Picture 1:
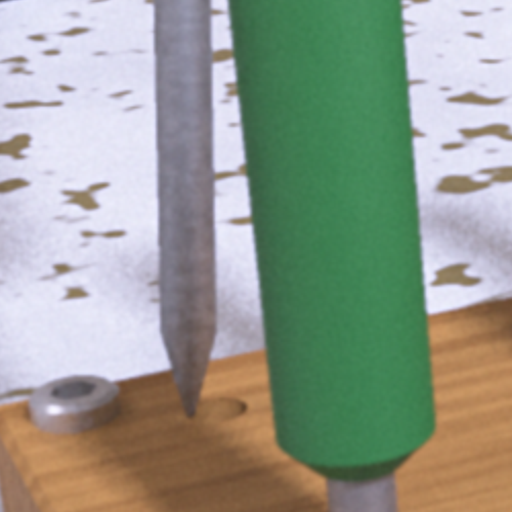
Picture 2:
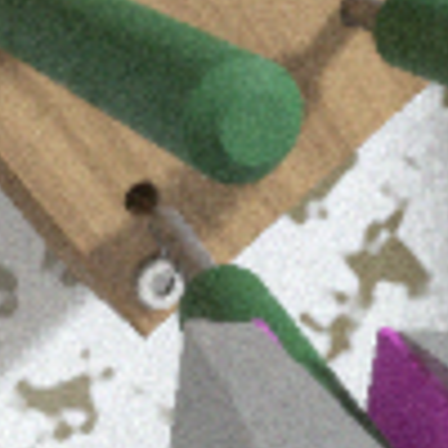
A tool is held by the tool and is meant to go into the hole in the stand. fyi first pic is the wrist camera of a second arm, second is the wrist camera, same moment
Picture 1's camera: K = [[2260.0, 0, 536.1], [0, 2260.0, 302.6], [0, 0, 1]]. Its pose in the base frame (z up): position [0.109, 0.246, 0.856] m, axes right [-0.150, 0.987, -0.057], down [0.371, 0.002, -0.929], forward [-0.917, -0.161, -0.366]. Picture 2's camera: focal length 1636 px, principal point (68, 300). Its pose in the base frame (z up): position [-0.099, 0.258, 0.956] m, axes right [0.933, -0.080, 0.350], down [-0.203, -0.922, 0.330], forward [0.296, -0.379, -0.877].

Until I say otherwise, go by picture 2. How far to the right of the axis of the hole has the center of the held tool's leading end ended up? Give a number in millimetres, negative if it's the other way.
+1.6
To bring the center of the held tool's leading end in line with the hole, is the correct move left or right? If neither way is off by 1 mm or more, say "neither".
Left
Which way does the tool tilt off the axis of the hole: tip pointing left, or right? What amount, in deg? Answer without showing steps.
12.3° right
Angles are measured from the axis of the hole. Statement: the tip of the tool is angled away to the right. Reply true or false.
true
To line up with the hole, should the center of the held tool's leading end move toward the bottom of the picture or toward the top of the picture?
Up
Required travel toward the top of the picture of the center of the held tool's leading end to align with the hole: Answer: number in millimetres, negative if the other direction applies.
+1.4
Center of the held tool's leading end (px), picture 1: (190, 415)
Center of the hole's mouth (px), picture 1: (216, 410)
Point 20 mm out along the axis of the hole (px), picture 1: (184, 144)
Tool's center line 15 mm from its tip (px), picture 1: (186, 207)
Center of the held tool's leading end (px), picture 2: (155, 209)
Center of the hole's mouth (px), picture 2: (142, 199)
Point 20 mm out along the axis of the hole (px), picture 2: (217, 252)
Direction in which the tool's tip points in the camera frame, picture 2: [-0.14, -0.34, 0.93]
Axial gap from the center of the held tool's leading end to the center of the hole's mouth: 0.2 mm
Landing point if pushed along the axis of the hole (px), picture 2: (154, 208)
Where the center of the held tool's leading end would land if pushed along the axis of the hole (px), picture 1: (190, 418)
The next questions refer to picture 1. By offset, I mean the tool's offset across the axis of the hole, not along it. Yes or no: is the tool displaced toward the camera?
Yes
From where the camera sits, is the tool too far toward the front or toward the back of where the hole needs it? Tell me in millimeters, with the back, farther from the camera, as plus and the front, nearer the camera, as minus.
-0.9 mm
